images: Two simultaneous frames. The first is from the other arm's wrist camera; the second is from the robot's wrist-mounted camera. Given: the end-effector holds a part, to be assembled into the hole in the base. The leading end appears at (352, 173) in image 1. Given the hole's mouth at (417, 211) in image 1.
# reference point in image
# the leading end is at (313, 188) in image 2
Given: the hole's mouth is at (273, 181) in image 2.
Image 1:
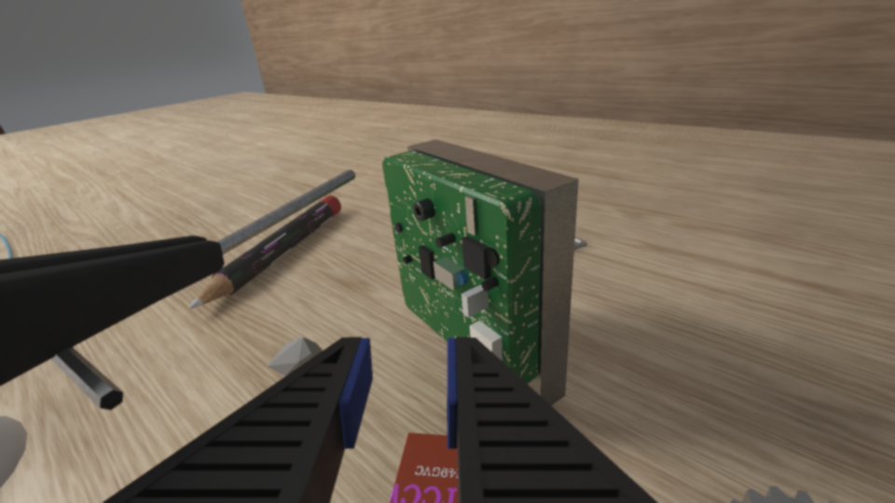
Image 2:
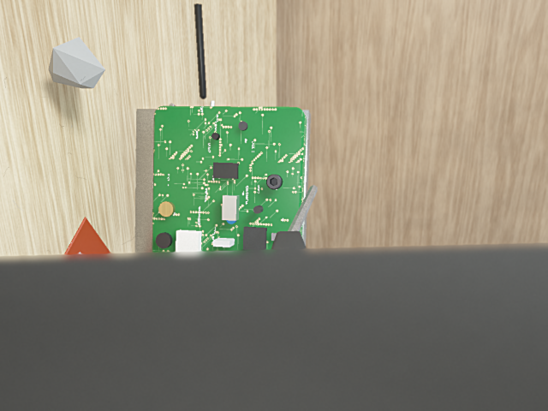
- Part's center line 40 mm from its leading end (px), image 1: (224, 245)
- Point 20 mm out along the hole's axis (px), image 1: (361, 231)
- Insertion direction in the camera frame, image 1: [0.81, -0.33, 0.48]
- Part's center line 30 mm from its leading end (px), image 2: (297, 223)
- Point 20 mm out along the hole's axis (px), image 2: (264, 181)
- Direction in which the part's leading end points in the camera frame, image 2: [0.25, -0.40, 0.88]
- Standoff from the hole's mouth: 20.2 mm
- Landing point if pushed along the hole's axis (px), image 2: (317, 187)
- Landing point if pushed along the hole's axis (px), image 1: (413, 157)

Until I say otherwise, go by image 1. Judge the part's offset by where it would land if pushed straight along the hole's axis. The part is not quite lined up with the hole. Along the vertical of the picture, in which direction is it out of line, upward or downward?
Upward

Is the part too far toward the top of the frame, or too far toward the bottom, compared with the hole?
Too far toward the top

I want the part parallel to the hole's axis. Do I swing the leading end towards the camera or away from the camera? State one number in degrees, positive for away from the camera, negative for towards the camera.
-17

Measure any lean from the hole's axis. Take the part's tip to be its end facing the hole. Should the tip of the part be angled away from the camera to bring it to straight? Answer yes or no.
no

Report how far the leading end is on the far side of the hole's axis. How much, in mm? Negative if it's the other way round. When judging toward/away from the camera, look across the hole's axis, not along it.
-8.5

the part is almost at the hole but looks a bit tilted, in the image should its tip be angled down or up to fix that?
its tip should be angled down.

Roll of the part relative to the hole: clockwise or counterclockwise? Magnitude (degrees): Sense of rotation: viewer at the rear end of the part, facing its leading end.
Hard to tell from this view: somewhere between 9° clockwise and 24° counterclockwise. I'd look again from closer, or from another side.

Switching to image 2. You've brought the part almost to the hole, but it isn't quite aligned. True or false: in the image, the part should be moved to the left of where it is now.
True
